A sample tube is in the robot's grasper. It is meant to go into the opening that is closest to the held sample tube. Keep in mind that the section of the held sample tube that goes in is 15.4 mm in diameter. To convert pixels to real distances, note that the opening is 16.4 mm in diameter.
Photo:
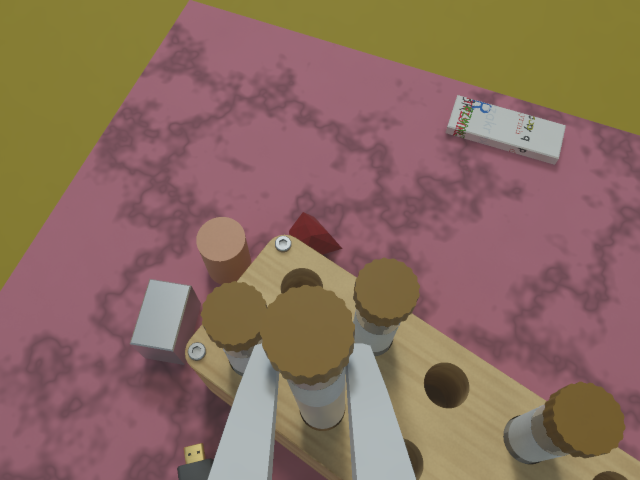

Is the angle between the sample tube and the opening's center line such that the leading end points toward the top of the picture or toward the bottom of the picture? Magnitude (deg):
0°
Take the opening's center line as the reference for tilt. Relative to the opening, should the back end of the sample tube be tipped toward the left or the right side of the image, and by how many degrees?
Toward the right side, 3 degrees
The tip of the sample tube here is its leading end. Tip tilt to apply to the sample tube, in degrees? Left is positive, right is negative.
+3°
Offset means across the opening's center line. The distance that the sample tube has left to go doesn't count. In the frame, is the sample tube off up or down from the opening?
down
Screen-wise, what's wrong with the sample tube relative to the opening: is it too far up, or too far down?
It's too far down on the screen.
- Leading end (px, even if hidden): (322,405)
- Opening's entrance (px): (322,406)
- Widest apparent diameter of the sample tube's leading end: 42 px
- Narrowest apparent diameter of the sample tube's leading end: 40 px
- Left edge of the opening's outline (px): (299,406)
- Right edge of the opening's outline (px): (345,406)
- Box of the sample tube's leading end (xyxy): [302, 385, 342, 426]
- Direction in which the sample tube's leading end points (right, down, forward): [0.04, 0.43, 0.90]
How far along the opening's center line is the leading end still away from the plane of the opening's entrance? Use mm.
Hard to tell from nearly end-on: about 3 to 25 mm. A look from the side would help.
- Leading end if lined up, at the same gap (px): (322,403)
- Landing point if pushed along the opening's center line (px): (322,409)
